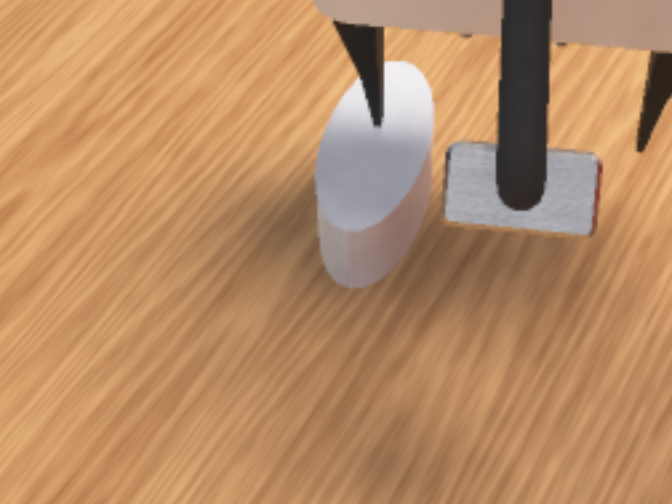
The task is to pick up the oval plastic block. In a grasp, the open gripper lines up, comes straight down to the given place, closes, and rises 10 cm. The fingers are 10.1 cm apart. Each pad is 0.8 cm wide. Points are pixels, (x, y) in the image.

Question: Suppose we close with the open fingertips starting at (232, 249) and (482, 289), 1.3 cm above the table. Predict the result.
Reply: It slips out as the fingers close.
